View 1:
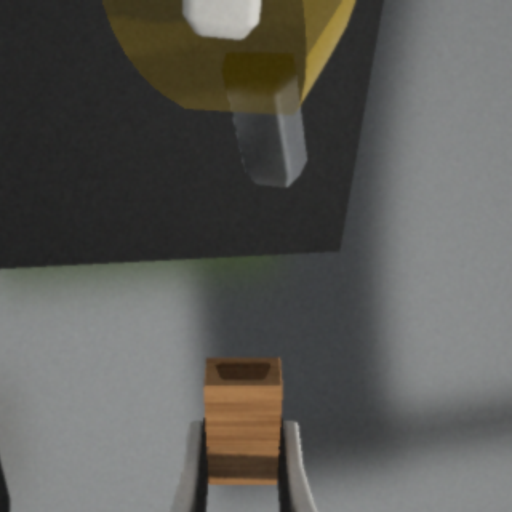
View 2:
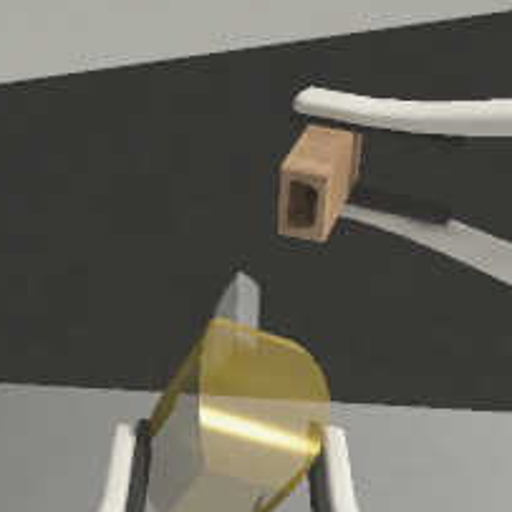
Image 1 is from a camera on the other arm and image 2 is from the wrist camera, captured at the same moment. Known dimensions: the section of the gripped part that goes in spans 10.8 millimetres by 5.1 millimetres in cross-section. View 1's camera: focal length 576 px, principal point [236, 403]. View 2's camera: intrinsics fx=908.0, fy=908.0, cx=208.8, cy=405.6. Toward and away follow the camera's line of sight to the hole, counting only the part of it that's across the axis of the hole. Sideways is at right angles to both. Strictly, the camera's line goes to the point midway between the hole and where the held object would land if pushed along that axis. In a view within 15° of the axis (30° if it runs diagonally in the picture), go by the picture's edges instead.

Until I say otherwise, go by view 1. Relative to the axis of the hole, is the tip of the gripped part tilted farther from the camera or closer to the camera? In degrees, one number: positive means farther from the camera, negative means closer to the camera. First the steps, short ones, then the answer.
If it were straight, the gripped part would be seen about 70° from end-on
It's seen about 54° from end-on
Its rear end leans 70 - 54 = 16° closer to the camera, so its tip points farther from the camera
=> 16
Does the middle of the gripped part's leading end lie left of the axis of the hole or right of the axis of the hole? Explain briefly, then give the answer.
Tip at [274, 178], hole at [243, 371]
Gap along the axis ≈ 41.3 mm
Pushed straight in, it lands at [267, 370]
Its miss has a component of 24.8 px right
Scale that way ≈ 4.59 px/mm
Offset = 24.8 / 4.59 = 5.4 mm
=> Right
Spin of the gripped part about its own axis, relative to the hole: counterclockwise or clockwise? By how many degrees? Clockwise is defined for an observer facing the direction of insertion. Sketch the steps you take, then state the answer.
Across its tip, its midline runs from [254, 176] to [295, 180]
Matched to the hole, that would run from [252, 183] to [297, 174]
So it's rolled about 26° clockwise
=> Clockwise, 26°
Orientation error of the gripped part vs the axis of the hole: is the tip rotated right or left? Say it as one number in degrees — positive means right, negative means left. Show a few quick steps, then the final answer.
Tip at [274, 178]
20 mm back along its center line: [253, 60]
If it were straight, that would be at [279, 42]
The difference has a component of 26.8 px left
At about 6.87 px/mm, that's 26.8 / 6.87 = 3.9 mm
Its rear end leans asin(3.9 / 20) = 11° that way, so its tip points right
=> 11
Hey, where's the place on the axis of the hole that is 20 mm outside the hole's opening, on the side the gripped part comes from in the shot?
[243, 289]
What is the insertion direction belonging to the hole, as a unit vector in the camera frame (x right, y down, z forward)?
[0.01, 0.76, 0.65]
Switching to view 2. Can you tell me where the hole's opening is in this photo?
[302, 206]
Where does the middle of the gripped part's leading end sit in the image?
[239, 287]
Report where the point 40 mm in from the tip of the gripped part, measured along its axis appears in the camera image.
[227, 472]
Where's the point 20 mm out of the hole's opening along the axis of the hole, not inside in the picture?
[274, 253]
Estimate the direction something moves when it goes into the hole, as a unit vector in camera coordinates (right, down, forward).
[0.35, -0.63, 0.69]
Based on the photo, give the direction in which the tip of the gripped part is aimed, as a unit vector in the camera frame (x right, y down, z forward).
[0.06, -0.81, 0.58]
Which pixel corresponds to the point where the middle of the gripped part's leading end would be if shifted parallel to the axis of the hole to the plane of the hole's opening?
[302, 183]
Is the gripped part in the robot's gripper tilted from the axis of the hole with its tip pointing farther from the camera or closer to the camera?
Closer
